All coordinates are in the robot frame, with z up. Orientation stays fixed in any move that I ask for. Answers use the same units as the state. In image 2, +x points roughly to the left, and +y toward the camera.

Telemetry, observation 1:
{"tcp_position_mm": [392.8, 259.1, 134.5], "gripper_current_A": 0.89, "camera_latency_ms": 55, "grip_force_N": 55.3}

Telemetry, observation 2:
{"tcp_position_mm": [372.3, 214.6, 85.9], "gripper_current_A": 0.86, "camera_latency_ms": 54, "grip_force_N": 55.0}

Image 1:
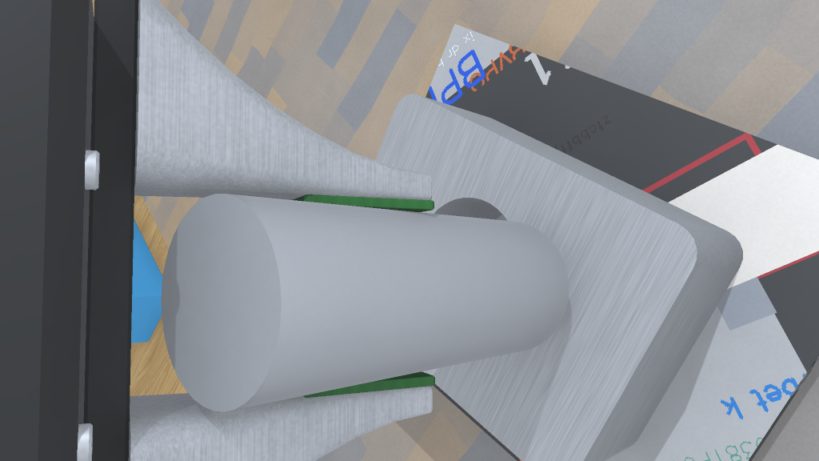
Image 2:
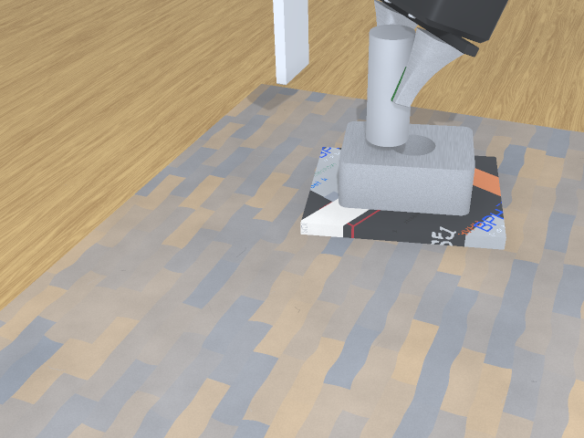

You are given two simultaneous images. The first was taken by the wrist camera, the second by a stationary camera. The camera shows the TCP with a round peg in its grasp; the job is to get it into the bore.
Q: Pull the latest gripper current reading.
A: 0.86 A
